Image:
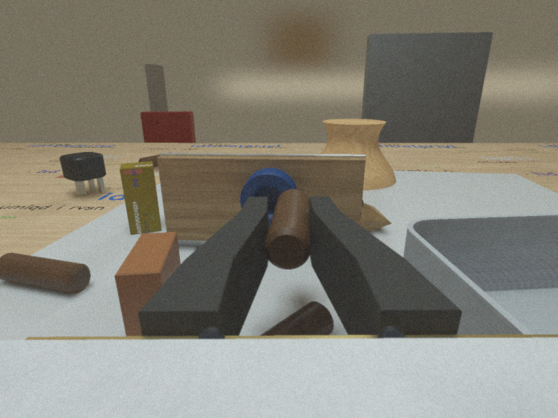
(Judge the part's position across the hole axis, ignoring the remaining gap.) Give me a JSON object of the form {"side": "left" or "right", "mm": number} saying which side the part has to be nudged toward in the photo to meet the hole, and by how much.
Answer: {"side": "left", "mm": 14.1}
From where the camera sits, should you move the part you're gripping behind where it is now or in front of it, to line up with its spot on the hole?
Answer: Behind
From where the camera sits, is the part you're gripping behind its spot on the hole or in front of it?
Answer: In front
